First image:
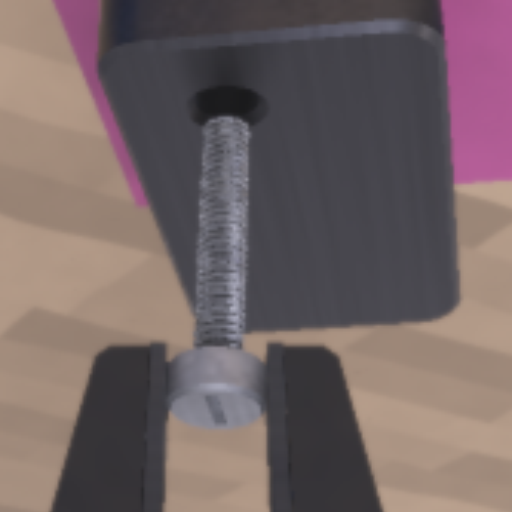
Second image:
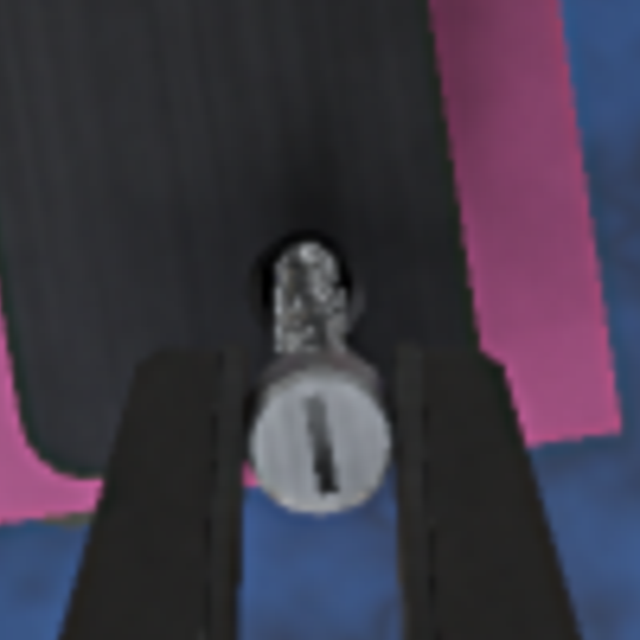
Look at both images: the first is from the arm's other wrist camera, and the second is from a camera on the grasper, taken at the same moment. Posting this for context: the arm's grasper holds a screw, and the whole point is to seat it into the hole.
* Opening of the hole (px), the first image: (226, 108)
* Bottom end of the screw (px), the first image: (226, 128)
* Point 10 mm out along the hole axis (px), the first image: (227, 213)
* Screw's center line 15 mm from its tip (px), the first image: (220, 285)
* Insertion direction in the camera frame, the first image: [0.00, -0.81, 0.59]
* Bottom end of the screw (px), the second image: (306, 274)
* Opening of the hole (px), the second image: (306, 290)
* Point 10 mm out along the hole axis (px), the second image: (304, 340)
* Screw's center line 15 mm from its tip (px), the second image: (314, 366)
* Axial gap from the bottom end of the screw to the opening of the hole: 1 mm
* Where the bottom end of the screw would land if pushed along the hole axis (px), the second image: (306, 269)
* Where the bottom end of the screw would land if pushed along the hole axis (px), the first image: (226, 116)

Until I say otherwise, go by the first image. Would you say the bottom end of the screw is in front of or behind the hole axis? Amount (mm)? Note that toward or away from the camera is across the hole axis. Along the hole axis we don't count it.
Behind, 1 mm

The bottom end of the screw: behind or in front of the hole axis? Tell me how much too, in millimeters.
Behind, 1 mm

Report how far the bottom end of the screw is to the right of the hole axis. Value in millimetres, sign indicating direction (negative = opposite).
0

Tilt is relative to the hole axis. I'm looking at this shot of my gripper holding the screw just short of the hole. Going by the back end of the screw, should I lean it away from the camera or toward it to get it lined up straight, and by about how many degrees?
Away from the camera, 3°

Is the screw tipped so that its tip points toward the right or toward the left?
Its tip points toward the right.

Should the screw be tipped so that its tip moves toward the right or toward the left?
Its tip should move toward the left.

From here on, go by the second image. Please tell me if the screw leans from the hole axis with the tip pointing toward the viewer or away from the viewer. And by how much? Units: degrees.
Toward, 3 degrees

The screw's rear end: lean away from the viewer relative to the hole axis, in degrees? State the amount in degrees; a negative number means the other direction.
3

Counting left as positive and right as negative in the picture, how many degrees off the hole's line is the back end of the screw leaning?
-2°

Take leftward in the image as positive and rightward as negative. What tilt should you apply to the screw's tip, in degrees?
-2°
